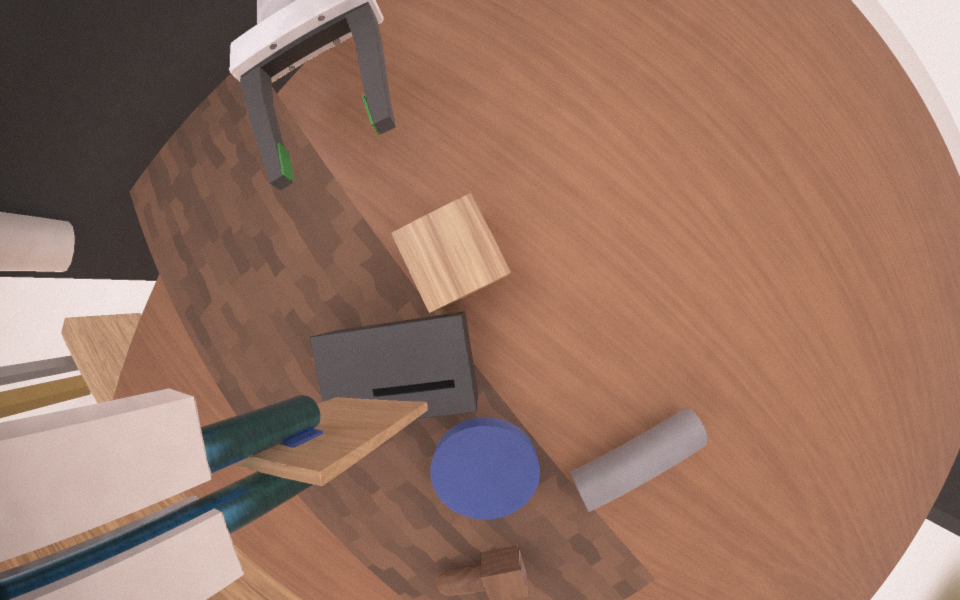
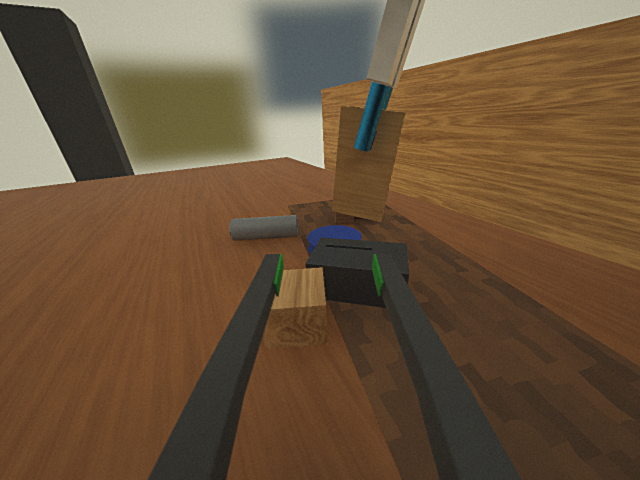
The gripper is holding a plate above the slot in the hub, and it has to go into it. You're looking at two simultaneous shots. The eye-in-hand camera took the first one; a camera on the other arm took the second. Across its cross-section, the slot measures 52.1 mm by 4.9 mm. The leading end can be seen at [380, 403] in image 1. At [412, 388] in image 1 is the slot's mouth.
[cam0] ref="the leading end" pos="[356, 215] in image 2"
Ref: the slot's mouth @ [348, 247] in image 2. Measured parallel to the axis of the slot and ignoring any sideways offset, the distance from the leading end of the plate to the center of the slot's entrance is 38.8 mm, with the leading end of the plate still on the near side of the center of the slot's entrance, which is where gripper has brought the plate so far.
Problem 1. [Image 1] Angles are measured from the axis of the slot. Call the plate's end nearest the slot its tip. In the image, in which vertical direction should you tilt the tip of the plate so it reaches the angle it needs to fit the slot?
Up

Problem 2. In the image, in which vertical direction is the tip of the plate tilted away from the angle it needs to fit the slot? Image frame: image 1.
Down
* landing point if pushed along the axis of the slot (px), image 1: [397, 385]
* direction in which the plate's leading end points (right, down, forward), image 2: [-0.05, 0.82, 0.57]
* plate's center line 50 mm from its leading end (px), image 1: [329, 427]

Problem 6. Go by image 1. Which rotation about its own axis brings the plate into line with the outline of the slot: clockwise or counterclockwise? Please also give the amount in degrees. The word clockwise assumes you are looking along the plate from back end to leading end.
counterclockwise, 7 degrees

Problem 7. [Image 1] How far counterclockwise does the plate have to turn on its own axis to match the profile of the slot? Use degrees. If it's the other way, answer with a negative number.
7

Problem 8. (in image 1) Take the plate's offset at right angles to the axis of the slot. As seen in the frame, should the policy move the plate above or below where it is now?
Below

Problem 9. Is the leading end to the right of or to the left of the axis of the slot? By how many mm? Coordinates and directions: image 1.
left, 10 mm

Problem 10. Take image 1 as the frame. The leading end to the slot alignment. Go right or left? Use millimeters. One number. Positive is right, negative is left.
10

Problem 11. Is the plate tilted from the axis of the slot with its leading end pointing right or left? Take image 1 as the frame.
right
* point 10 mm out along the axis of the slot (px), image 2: [348, 239]
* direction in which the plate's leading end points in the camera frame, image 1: [0.16, 0.06, 0.99]
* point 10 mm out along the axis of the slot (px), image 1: [409, 393]
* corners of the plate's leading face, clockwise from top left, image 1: [337, 397], [427, 401], [427, 410], [337, 404]
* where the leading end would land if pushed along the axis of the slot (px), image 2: [355, 249]
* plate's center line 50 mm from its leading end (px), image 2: [363, 167]

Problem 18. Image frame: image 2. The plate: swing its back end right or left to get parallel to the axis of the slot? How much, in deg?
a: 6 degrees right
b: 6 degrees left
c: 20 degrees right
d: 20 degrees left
b

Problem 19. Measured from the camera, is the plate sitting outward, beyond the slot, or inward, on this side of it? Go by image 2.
Inward
